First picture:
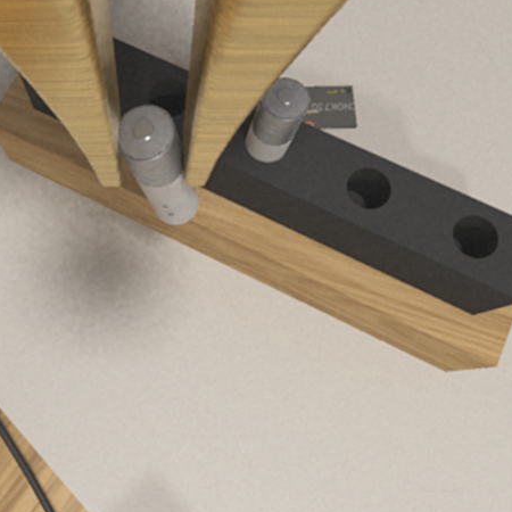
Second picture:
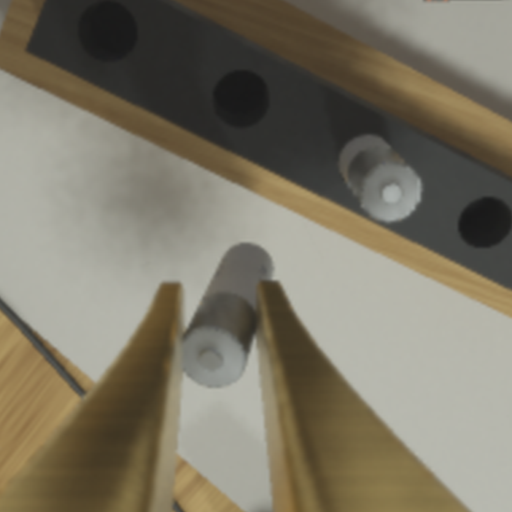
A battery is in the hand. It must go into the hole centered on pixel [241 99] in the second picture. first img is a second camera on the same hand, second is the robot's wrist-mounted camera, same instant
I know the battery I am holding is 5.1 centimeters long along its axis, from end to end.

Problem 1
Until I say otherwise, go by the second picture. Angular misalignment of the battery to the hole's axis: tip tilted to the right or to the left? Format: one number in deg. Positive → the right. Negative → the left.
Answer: +10.7

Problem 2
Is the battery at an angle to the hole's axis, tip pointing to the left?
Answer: no

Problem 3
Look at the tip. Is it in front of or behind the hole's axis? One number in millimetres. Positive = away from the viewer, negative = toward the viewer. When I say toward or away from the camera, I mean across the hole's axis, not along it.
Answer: +43

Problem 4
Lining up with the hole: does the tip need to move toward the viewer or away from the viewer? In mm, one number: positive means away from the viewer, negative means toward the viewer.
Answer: -43
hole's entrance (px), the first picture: [169, 97]
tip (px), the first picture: [176, 203]
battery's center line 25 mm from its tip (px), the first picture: [162, 173]
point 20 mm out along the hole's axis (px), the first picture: [171, 64]
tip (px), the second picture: [247, 267]
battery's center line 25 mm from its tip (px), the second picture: [232, 306]
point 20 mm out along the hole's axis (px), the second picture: [243, 112]
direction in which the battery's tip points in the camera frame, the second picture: [0.19, -0.34, 0.92]
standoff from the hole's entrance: 9 mm
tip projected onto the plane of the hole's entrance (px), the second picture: [246, 254]
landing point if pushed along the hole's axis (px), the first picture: [175, 213]

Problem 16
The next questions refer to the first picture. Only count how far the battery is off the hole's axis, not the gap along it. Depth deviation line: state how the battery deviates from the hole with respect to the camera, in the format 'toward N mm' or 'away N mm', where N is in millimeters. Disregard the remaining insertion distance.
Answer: toward 43 mm

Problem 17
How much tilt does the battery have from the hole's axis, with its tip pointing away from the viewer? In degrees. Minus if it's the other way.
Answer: +1.1

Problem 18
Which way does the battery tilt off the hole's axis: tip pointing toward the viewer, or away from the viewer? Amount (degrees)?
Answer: 1.1° away
